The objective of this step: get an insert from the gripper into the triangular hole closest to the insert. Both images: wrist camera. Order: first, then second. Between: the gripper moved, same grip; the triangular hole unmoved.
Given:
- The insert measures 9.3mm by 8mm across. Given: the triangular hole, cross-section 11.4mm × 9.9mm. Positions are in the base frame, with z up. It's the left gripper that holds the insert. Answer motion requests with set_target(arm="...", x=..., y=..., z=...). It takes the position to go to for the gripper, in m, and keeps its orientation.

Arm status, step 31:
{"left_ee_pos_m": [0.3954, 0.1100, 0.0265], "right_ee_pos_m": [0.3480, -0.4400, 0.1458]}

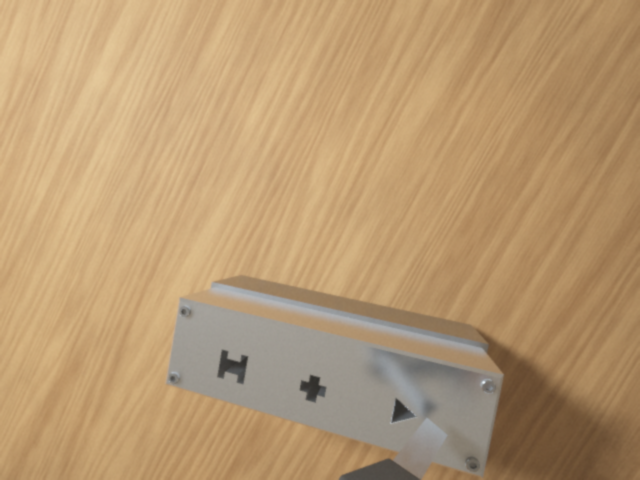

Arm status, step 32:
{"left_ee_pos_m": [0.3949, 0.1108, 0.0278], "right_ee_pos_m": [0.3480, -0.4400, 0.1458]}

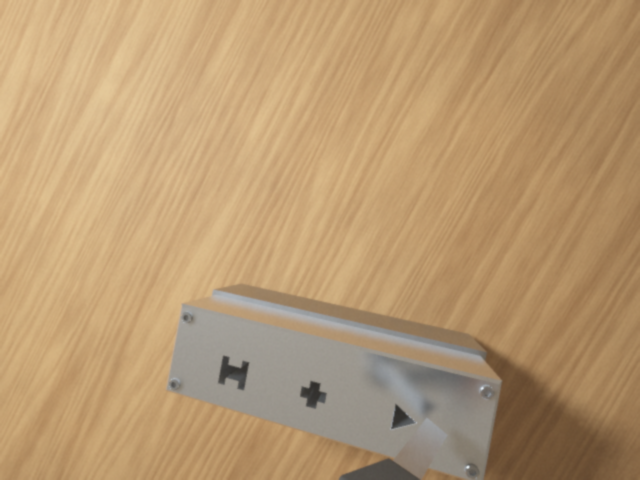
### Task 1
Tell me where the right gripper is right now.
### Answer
[0.3480, -0.4400, 0.1458]

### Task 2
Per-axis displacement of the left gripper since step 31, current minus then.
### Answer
[-0.0005, 0.0008, 0.0013]
